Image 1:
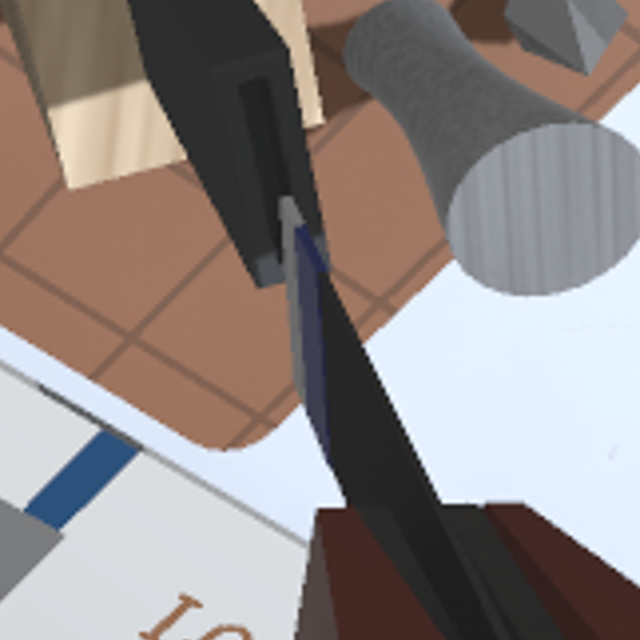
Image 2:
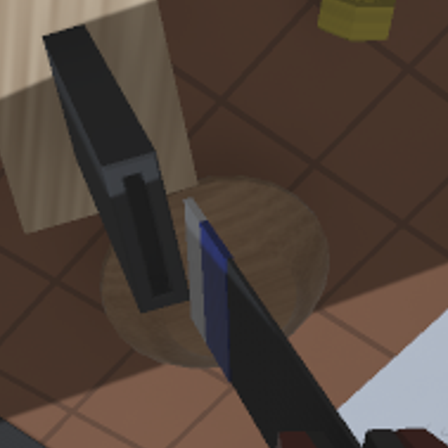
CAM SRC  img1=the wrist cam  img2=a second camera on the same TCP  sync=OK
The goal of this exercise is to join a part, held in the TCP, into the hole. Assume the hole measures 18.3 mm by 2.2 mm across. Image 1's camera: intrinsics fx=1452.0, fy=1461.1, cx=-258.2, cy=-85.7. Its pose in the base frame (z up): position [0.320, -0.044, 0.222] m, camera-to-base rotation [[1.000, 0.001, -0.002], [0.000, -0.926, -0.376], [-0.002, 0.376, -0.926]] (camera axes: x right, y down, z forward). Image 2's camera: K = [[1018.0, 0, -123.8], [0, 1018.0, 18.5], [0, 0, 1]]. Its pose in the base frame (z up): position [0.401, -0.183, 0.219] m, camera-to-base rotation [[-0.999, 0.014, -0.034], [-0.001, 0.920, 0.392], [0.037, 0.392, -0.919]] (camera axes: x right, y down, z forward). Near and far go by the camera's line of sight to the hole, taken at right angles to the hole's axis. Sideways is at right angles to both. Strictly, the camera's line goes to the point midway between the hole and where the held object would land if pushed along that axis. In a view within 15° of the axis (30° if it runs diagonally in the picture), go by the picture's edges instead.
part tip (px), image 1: (292, 291)
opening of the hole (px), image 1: (274, 175)
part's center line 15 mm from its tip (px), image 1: (349, 419)
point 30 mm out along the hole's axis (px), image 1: (430, 428)
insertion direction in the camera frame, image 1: [0.00, -0.38, 0.93]
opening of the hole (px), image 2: (148, 237)
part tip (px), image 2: (191, 259)
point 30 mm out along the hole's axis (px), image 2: (239, 425)
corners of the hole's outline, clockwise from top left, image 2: (124, 178), (142, 173), (172, 293), (154, 298)
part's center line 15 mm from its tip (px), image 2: (253, 357)
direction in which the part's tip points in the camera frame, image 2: [-0.12, -0.42, 0.90]
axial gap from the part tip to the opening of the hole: 10.1 mm
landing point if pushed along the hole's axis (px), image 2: (164, 208)
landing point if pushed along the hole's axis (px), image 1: (250, 217)

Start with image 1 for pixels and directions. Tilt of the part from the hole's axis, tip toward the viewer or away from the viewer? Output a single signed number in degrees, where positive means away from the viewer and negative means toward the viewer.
+4.6

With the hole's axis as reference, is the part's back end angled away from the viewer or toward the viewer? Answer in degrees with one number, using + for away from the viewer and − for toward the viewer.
-4.6

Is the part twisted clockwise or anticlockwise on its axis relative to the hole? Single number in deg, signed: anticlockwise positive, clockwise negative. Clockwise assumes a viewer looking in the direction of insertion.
-6.9

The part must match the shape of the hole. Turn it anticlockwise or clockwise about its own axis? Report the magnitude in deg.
anticlockwise, 6.9°

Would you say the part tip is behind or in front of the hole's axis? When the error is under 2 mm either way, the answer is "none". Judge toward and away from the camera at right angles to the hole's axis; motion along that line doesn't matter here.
behind

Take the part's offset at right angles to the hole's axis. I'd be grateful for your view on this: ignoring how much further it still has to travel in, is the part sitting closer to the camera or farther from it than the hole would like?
farther

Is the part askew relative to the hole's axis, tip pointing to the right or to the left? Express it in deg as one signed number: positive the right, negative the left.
+3.1

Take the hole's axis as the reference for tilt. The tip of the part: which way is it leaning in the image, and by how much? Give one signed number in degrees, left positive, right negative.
-3.1°

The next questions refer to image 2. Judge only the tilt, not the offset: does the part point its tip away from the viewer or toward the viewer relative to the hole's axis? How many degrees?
toward, 4.3°

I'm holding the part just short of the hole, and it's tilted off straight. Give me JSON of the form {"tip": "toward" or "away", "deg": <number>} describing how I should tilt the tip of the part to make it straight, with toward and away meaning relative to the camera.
{"tip": "away", "deg": 4.3}
